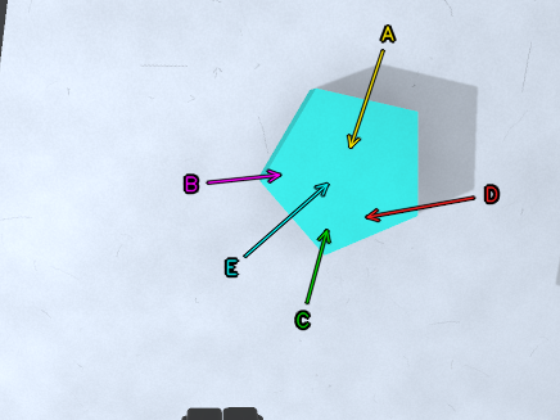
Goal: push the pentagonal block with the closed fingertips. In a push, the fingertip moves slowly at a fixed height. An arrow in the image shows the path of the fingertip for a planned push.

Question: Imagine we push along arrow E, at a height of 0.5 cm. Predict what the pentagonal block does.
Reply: It slides along with almost no turn.
